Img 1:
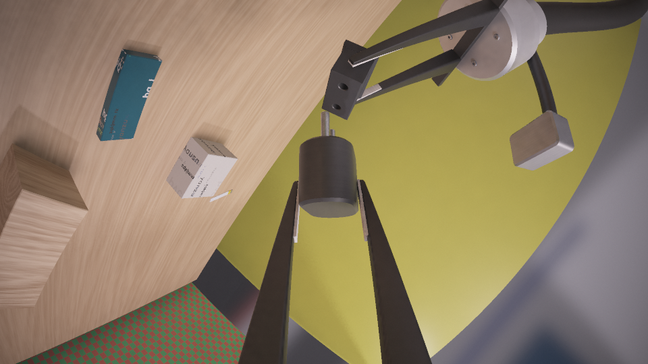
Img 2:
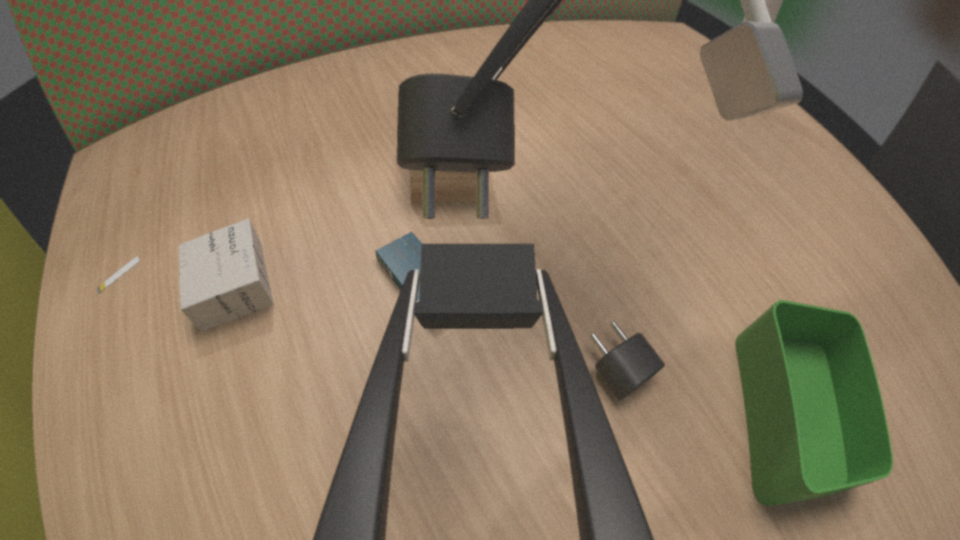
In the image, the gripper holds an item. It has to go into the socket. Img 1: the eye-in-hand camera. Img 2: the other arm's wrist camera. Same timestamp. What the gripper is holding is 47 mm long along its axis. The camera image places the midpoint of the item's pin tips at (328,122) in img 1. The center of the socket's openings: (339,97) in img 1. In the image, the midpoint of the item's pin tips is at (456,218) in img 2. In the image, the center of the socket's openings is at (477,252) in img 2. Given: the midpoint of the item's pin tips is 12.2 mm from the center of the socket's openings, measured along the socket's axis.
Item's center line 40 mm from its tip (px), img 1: (330,196)
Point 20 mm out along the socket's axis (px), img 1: (323,126)
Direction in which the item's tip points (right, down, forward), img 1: [-0.02, -0.95, 0.30]
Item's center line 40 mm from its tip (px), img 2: (456,104)
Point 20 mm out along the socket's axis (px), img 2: (477,199)
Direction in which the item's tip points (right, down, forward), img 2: [0.00, 0.99, 0.11]
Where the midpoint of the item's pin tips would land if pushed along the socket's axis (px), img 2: (455,252)
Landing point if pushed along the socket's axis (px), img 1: (337,105)
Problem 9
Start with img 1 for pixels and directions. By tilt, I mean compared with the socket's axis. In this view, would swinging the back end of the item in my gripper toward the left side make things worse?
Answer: No
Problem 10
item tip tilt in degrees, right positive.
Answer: -25
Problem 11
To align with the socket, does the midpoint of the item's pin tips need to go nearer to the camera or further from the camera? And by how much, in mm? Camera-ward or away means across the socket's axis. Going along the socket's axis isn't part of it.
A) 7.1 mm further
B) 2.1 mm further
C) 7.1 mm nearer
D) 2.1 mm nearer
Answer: C
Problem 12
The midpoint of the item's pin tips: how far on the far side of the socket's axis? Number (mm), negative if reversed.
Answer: 7.1
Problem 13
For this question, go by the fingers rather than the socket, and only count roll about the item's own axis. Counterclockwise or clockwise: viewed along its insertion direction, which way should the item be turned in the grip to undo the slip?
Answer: It should be turned clockwise in the grip.
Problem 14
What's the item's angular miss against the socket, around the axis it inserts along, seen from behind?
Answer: 18 degrees counterclockwise
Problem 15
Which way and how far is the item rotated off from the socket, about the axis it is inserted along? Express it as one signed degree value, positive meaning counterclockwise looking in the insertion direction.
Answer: +18°
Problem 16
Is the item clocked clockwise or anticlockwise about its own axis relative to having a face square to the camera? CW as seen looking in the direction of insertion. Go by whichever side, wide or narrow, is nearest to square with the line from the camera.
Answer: Anticlockwise
